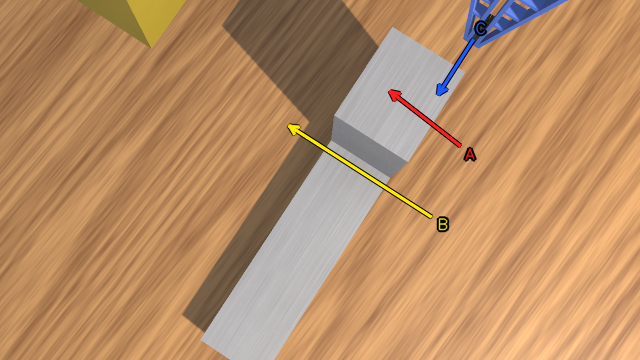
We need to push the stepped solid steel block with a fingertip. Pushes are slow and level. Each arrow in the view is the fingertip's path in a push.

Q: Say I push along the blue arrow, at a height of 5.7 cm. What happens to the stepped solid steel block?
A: It slides along with almost no turn.
